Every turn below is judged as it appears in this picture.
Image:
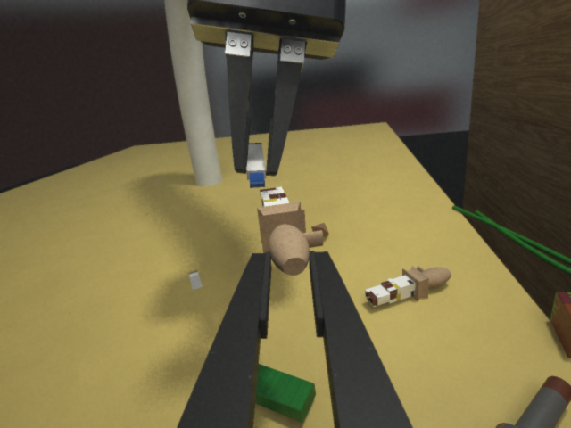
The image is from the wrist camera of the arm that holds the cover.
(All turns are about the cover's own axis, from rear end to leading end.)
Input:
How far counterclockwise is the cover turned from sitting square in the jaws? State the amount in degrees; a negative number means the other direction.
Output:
3
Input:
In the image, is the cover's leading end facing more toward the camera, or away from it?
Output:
away
